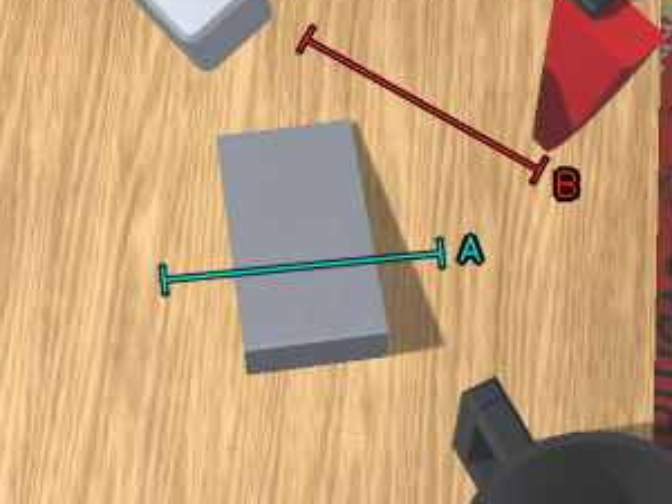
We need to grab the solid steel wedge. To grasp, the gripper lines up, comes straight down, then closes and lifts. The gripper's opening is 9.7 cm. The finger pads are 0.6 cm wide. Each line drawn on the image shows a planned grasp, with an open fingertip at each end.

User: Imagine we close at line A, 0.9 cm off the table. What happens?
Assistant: It's held firmly, and lifts cleanly.
